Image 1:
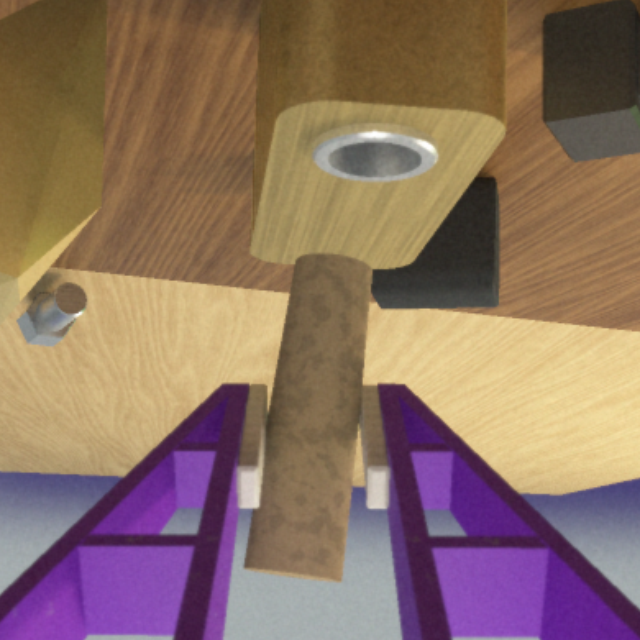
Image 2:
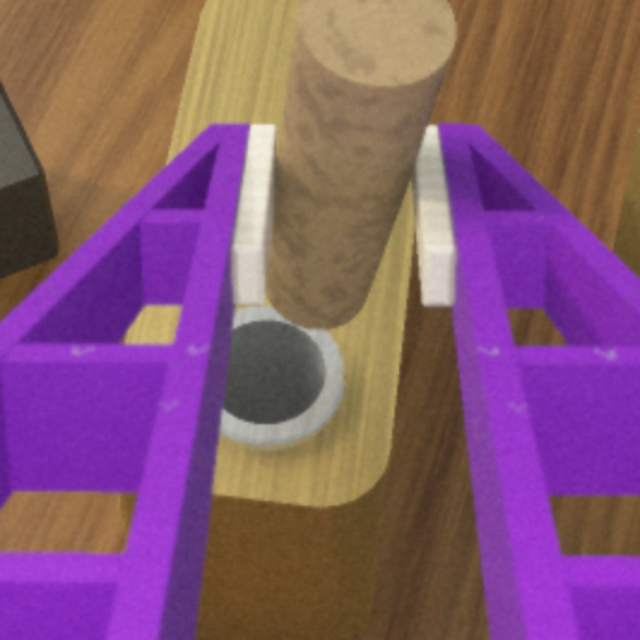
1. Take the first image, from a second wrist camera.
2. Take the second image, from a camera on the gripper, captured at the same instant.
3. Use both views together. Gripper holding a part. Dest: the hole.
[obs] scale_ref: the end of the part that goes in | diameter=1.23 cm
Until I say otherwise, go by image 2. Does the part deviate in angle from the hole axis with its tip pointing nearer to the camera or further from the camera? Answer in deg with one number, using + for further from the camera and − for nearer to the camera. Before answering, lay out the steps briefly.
Tip at (316, 283)
30 mm back along its center line: (356, 112)
If it were straight, that would be at (322, 100)
The difference has a component of 11.0 px nearer to the camera
At about 8.93 px/mm, that's 11.0 / 8.93 = 1.2 mm
Its back end leans asin(1.2 / 30) = 2° that way, so its tip points further from the camera
Answer: +2
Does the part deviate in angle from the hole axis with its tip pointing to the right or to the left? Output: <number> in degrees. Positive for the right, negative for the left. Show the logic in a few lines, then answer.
Tip at (316, 283)
30 mm back along its center line: (356, 112)
If it were straight, that would be at (322, 100)
The difference has a component of 34.1 px to the right
At about 11.47 px/mm, that's 34.1 / 11.47 = 3.0 mm
Its back end leans asin(3.0 / 30) = 6° that way, so its tip points to the left
Answer: -6
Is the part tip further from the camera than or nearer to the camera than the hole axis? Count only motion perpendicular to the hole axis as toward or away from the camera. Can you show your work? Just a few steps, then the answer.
Image 2: tip at (316, 283), hole at (266, 371)
Image 1: tip at (333, 266), hole at (374, 160)
Let g be the gap along the axis, d the offset away from image 2's camera, and s the offset to the right in image 2
s ≈ 5.2 mm
In image 2 it looks 8.7 mm out along the axis: 0.49 g + 0.87 d - 0.03 s = 8.7
In image 1 it looks 14.4 mm out along the axis: 0.93 g + 0.37 d - 0.01 s = 14.4
Solving: g = 14.8 mm, d = 1.8 mm
Answer: further
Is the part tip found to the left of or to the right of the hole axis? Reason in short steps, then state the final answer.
Tip at (316, 283), hole at (266, 371)
Gap along the axis ≈ 14.7 mm
Pushed straight in, it lands at (314, 356)
Its miss has a component of 48.0 px to the right
Scale that way ≈ 9.18 px/mm
Offset = 48.0 / 9.18 = 5.2 mm
Answer: right
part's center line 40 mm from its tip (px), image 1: (295, 556)
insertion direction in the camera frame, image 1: [0.03, -0.99, 0.15]
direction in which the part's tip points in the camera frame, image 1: [0.13, -0.97, 0.19]
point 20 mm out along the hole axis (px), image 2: (264, 271)
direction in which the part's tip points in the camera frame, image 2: [-0.12, 0.56, 0.82]
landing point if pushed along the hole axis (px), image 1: (336, 164)
